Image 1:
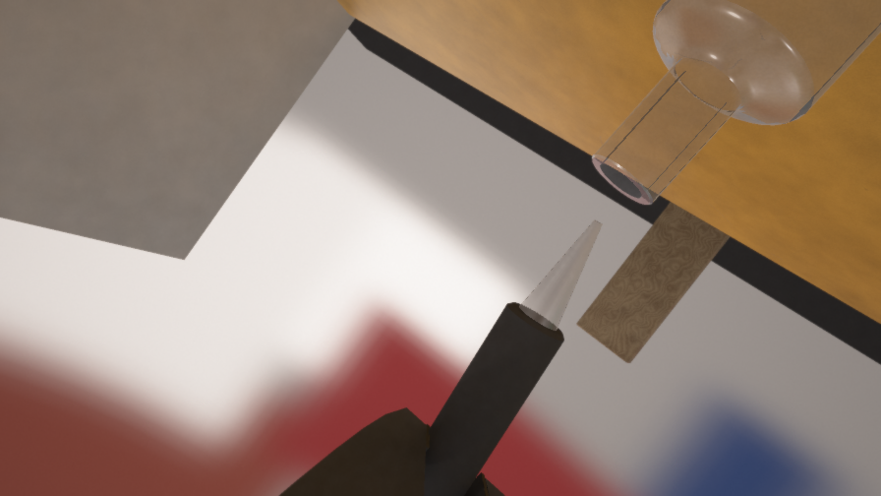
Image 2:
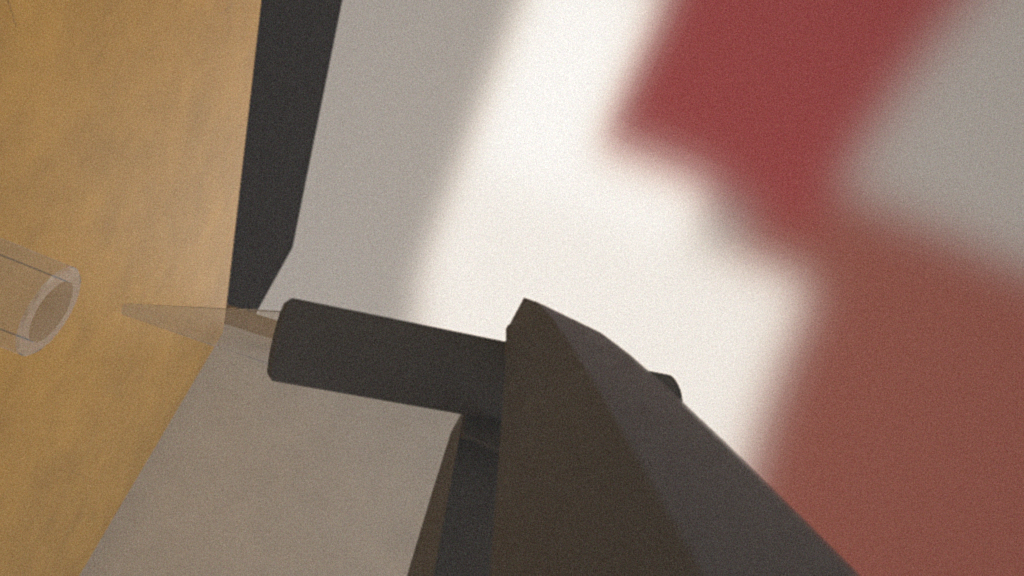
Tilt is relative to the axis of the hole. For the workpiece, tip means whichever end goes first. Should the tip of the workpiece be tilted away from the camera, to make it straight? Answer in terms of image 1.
Yes
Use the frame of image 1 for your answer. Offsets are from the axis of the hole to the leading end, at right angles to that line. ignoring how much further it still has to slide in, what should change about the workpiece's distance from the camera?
make it closer
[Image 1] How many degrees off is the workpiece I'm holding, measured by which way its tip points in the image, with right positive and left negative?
-10°
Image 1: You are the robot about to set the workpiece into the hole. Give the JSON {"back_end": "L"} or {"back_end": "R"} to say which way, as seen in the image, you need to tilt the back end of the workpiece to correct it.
{"back_end": "L"}
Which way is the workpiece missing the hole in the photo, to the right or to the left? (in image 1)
It's missing it to the right.
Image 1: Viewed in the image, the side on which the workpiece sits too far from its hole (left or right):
Right
